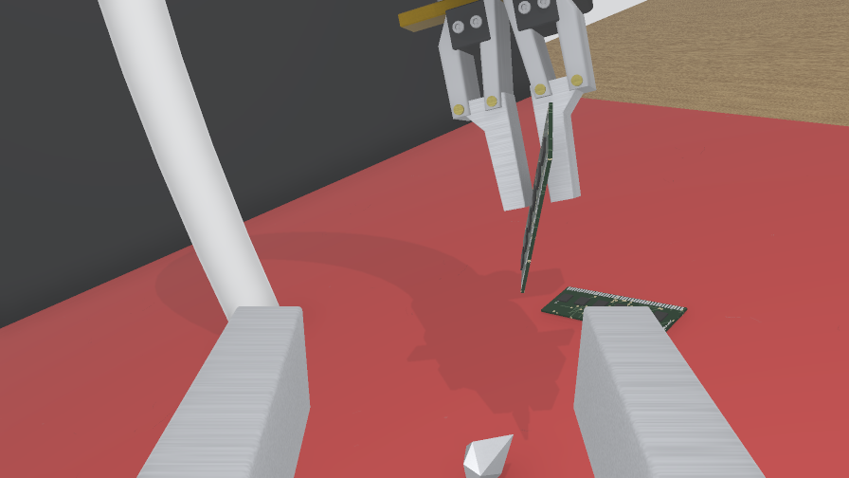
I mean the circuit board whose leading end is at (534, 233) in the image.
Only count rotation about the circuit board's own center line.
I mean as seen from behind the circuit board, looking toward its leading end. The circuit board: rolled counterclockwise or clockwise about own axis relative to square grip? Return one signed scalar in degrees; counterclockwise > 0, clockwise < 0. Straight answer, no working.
+24
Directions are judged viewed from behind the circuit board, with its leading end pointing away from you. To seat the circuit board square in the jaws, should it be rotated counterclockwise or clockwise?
Clockwise
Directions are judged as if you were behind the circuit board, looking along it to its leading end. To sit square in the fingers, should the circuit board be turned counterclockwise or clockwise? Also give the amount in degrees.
Clockwise, 24°
